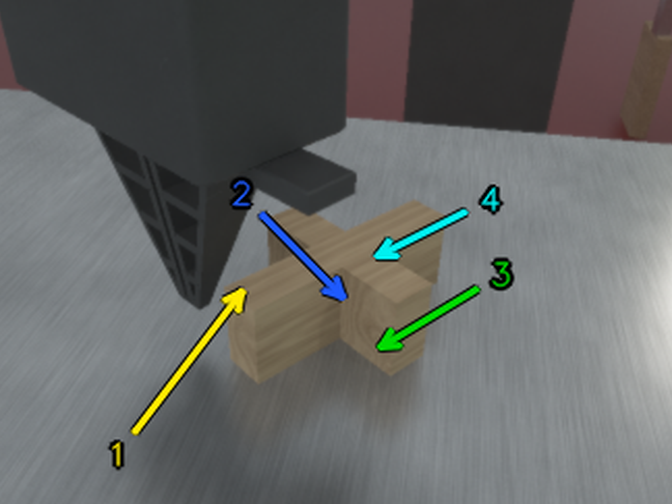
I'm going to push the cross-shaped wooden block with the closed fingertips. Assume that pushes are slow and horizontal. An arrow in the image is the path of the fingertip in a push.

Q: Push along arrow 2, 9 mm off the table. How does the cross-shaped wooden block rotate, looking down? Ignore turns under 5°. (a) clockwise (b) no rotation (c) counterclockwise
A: b
